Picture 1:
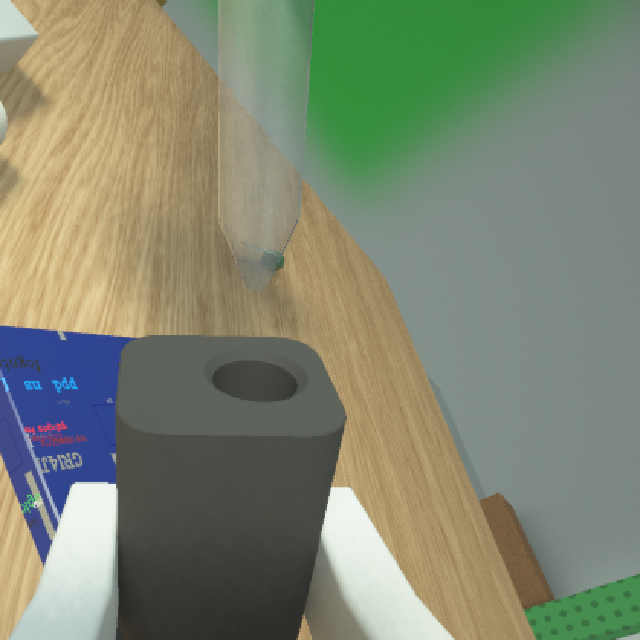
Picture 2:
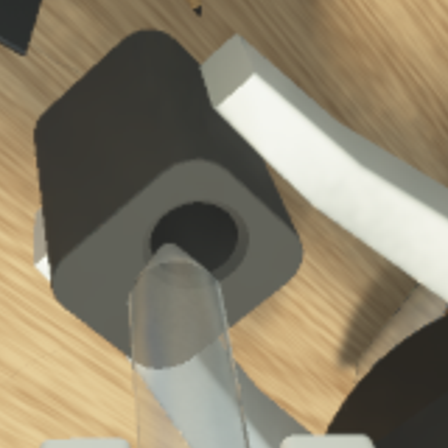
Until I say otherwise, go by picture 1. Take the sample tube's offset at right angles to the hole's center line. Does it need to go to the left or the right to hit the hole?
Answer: right

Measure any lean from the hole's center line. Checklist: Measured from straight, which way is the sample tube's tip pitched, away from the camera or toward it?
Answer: The tip is pitched 3° toward the camera.

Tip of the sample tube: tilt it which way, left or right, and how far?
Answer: 4° to the left

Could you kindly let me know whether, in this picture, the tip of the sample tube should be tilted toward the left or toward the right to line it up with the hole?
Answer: The tip should be tilted toward the left.

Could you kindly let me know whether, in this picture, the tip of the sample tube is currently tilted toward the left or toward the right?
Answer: The tip is tilted toward the right.

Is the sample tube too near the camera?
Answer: No
